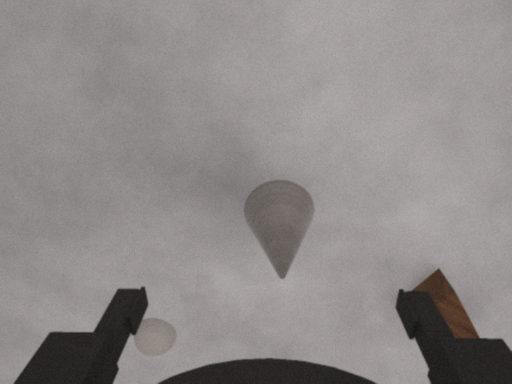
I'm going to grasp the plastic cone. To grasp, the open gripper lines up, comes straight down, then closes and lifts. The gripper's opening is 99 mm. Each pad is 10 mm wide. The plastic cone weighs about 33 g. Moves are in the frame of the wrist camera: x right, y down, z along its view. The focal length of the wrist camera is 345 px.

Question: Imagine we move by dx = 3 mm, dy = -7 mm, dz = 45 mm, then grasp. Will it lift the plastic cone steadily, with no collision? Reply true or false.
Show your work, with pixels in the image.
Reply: Open fingertips: [178, 257] and [366, 259]
Their height above the table: 46 mm
Way in: clear.
The fingers overlap it by 16 mm from their tips.
Width at the pads: 13 mm
Once gripped, the pads press on it about 20° from head-on.
Weight: about 33 g
Center of mass: [279, 225], 2 mm horizontally from the middle of where it's gripped
The pads can hold that.
Answer: true

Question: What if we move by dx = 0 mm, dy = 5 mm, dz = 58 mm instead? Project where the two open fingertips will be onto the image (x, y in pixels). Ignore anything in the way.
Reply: [179, 273] and [354, 274]

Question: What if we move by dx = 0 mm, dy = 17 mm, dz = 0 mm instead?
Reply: [147, 336] and [396, 340]

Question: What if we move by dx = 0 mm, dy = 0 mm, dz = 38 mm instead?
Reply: [170, 272] and [365, 274]

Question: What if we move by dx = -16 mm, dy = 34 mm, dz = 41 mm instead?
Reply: [141, 337] and [333, 340]

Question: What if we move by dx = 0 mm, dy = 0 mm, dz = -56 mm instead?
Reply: [73, 364] and [496, 373]

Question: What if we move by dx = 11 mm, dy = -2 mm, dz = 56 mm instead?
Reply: [198, 261] and [375, 262]
